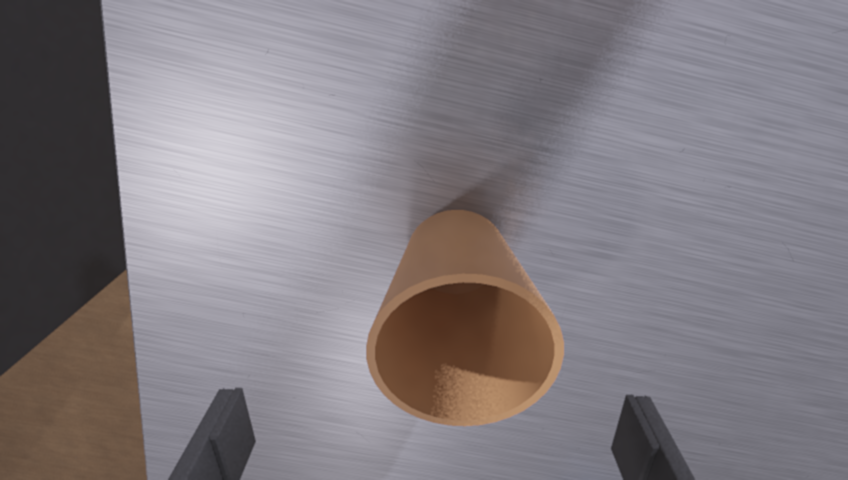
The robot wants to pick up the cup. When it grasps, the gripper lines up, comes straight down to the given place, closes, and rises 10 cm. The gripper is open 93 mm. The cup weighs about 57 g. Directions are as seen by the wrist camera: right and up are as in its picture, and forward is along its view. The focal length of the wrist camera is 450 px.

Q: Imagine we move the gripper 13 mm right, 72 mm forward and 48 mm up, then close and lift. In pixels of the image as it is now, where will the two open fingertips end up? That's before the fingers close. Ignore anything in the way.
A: (349, 232) and (574, 234)

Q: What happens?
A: It slips out as the fingers close.

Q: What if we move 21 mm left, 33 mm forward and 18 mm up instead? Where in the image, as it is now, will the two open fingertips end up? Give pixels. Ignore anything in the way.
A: (224, 321) and (507, 325)

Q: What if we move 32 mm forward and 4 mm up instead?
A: (288, 364) and (574, 368)

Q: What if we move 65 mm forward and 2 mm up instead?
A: (312, 347) and (546, 351)
